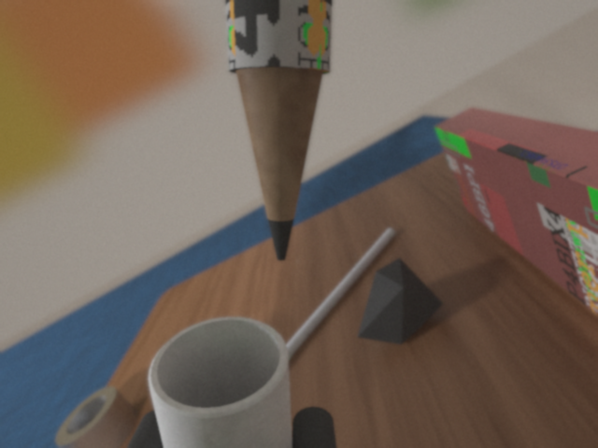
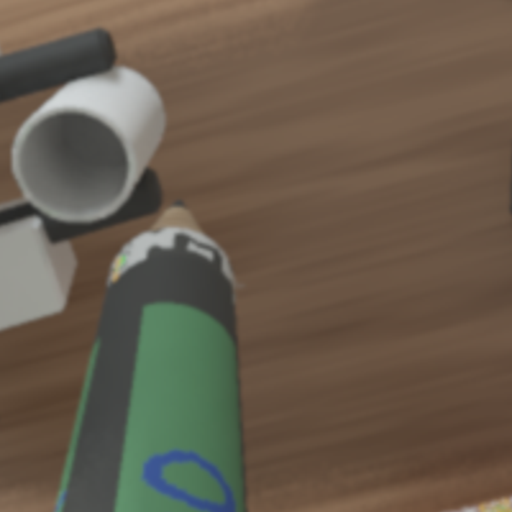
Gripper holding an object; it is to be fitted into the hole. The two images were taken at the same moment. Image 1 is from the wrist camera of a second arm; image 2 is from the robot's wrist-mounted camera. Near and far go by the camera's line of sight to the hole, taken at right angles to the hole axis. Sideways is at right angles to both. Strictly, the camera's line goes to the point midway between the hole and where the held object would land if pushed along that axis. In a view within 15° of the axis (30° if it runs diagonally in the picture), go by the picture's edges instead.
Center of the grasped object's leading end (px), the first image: (281,259)
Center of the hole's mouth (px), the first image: (220,357)
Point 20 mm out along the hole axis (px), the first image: (205,249)
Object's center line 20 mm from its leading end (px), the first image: (280,158)
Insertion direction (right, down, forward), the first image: [0.02, 0.92, 0.39]
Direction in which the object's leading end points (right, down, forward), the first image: [-0.01, 0.96, 0.29]
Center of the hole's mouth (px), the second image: (74,164)
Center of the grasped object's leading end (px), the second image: (178,204)
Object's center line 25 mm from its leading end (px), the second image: (174,259)
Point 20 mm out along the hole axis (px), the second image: (44,201)
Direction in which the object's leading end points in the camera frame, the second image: [-0.12, -0.26, 0.96]
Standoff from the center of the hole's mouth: 8.4 mm
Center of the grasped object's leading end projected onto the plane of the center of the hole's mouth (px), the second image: (185,189)
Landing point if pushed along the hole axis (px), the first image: (282,294)
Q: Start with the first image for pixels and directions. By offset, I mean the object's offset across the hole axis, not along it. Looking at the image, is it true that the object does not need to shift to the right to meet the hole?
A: Yes
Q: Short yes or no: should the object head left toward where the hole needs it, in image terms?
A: Yes
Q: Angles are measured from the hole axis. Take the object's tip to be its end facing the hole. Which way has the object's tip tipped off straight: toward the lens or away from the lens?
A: Toward the lens, by 6.1°.
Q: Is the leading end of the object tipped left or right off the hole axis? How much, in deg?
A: 2.6 deg left
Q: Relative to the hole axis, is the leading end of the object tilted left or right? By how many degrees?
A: 2.6 deg left
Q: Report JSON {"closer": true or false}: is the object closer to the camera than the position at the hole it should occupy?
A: {"closer": false}
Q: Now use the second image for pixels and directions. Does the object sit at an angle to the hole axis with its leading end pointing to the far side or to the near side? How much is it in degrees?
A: 3.6 deg to the far side
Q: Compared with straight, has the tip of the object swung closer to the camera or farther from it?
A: farther
